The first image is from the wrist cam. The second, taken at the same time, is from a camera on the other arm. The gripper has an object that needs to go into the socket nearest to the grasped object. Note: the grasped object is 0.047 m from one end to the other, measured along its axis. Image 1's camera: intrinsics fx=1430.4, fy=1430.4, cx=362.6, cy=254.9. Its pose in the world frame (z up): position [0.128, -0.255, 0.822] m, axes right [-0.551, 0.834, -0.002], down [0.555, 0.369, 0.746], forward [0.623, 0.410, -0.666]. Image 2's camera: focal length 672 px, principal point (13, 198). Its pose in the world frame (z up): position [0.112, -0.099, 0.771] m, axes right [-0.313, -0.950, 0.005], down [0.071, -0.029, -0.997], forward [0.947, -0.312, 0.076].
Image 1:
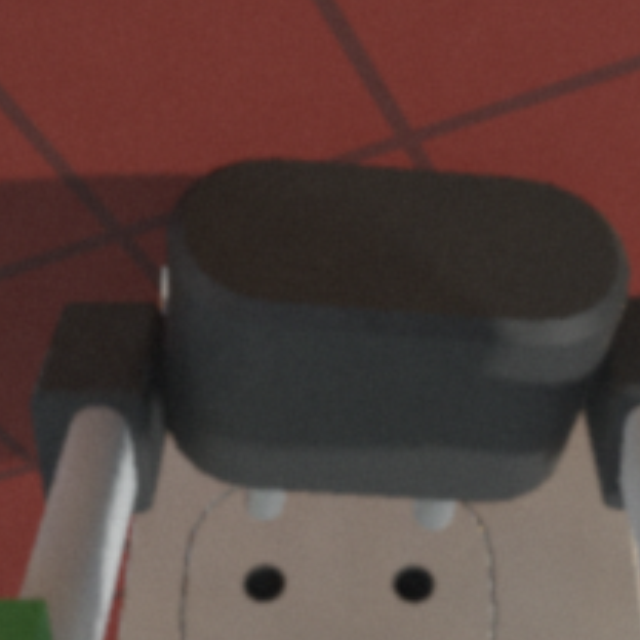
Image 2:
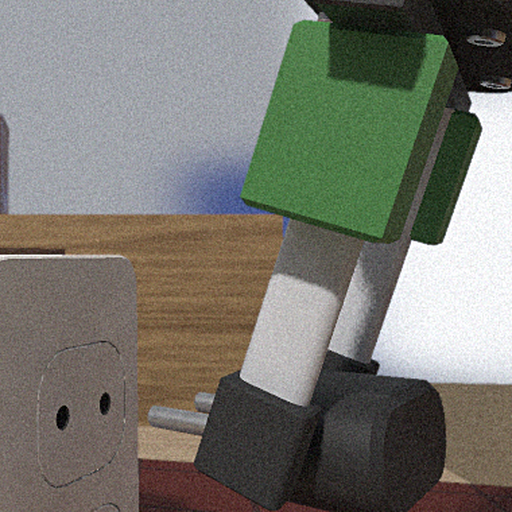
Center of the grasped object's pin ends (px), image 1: (347, 510)
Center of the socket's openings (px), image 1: (338, 583)
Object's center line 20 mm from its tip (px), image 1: (368, 410)
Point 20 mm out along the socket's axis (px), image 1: (338, 499)
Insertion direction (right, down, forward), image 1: [-0.01, 0.67, 0.75]
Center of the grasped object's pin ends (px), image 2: (176, 408)
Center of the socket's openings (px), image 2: (85, 410)
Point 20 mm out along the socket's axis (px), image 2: (159, 424)
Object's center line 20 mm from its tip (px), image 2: (264, 422)
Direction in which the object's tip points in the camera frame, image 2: [-0.71, 0.08, 0.70]
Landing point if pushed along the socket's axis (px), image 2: (82, 393)
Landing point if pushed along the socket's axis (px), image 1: (347, 614)
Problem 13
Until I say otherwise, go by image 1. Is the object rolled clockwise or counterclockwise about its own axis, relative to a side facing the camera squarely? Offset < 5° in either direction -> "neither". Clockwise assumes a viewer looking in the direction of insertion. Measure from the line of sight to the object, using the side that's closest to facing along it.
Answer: Counterclockwise
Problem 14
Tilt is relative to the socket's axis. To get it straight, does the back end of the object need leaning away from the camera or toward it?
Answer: Away from the camera
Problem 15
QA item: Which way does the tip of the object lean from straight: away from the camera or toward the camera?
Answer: The tip leans 2° away from the camera.
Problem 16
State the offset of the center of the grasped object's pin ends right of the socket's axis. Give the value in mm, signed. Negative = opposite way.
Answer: 1.1
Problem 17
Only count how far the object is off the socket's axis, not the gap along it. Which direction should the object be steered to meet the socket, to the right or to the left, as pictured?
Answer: It should be steered to the left.
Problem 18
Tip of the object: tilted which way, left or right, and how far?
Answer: 6° to the left
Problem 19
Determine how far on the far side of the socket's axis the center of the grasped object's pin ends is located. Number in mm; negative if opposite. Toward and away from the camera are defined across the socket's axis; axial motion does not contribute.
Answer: -4.3
